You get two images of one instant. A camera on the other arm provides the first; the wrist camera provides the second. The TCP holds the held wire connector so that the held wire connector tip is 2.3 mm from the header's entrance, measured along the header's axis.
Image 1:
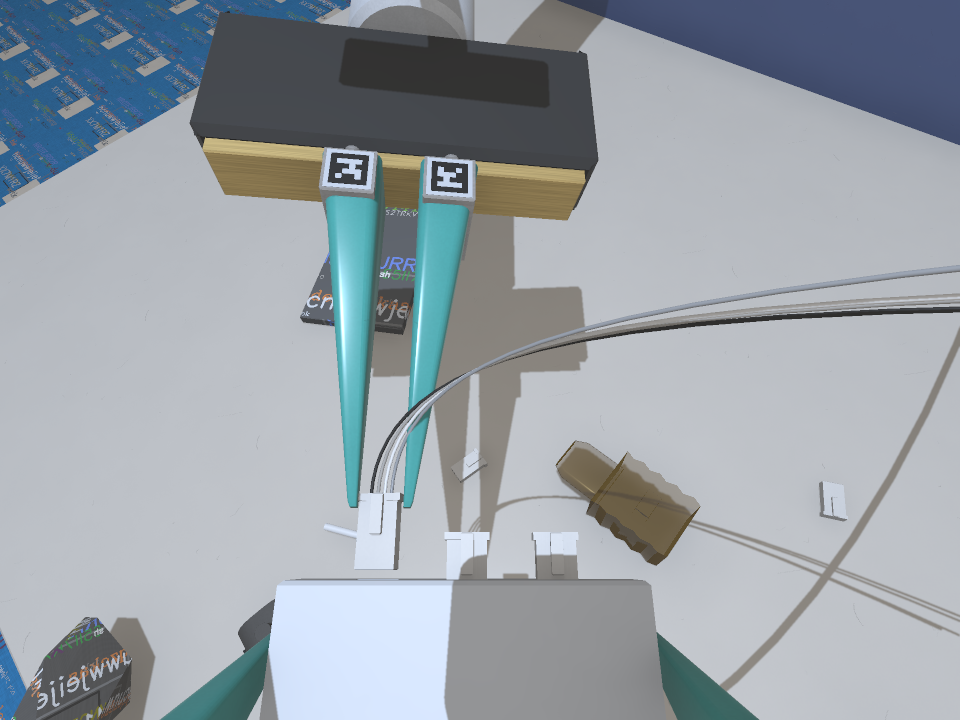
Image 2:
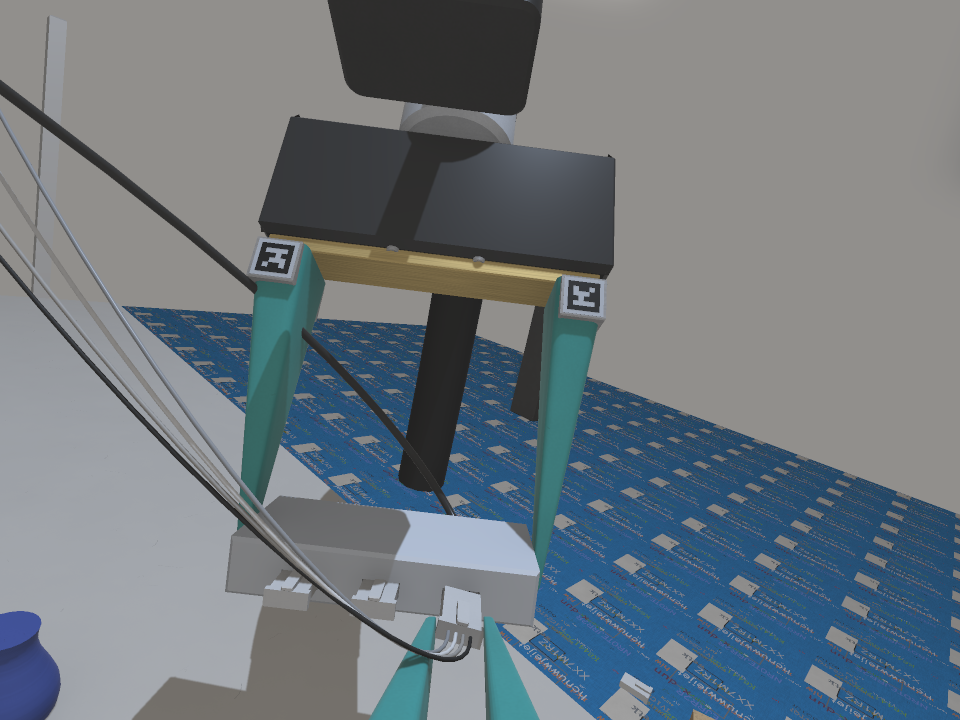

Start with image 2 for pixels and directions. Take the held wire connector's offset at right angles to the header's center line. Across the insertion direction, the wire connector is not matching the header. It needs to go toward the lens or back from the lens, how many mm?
Back from the lens, 1.7 mm.
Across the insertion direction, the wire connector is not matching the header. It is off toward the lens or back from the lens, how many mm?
Toward the lens, 1.7 mm.
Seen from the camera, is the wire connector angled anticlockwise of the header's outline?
No
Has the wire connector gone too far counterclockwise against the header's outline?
No
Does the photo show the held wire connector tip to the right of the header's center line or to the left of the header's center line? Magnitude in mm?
right, 0.2 mm
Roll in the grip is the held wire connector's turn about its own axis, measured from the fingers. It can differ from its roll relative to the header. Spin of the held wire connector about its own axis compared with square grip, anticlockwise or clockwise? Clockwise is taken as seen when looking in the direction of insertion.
clockwise
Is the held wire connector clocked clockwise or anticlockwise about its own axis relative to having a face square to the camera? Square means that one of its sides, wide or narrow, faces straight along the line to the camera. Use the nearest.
clockwise
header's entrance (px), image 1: (376, 579)
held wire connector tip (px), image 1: (376, 570)
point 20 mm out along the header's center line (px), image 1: (381, 503)
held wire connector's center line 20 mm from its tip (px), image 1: (381, 494)
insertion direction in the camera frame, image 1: [0.00, 0.93, -0.37]
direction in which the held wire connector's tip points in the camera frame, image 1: [0.00, 0.93, -0.37]
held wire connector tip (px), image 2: (461, 596)
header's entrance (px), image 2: (460, 598)
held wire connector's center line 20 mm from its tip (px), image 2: (459, 634)
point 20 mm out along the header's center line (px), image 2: (458, 635)
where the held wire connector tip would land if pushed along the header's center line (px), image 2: (461, 593)
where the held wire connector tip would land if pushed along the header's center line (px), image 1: (375, 579)
